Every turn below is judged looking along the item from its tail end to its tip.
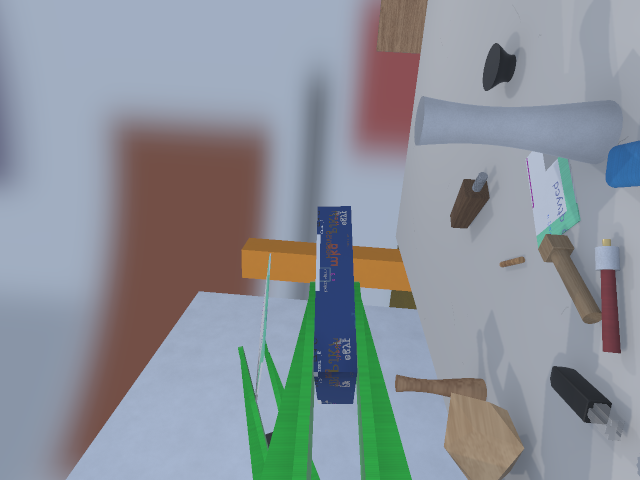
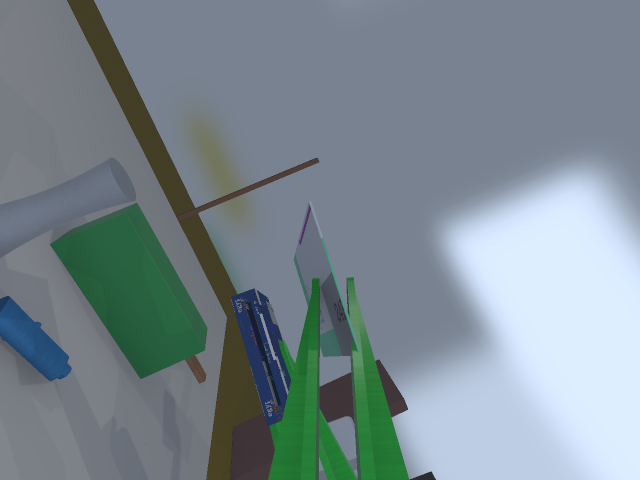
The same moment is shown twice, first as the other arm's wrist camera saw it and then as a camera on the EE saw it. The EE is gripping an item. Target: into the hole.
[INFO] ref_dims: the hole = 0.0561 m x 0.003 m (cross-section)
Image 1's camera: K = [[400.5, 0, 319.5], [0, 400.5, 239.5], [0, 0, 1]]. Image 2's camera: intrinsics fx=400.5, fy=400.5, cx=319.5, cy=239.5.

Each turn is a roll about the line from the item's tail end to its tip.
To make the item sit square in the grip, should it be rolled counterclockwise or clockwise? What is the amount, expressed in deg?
clockwise, 17°
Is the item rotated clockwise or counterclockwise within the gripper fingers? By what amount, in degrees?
counterclockwise, 17°
